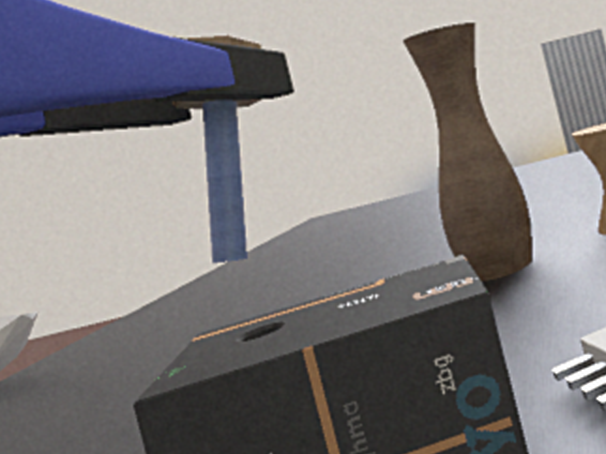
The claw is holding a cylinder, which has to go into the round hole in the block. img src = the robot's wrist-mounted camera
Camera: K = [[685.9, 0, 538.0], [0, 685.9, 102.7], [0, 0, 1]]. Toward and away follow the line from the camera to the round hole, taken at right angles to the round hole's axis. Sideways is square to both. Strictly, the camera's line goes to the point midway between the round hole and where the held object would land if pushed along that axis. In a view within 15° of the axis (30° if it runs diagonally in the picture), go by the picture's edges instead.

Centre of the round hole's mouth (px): (260, 331)
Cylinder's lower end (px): (229, 260)
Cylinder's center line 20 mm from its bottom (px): (224, 171)
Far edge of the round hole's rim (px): (259, 327)
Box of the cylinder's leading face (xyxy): [212, 258, 247, 263]
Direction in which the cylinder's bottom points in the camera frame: [0.13, 0.98, -0.14]
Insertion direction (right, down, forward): [0.24, 0.97, 0.01]
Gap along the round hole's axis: 17.0 mm
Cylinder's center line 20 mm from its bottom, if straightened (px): (207, 174)
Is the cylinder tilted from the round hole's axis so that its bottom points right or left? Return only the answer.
Left
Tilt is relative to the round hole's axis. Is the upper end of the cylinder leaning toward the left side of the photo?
No
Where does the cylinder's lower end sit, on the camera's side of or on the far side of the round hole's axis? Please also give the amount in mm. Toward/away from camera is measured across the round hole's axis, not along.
1.3 mm to the far side
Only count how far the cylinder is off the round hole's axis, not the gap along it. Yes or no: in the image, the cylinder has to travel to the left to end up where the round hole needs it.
No
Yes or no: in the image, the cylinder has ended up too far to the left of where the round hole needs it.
Yes
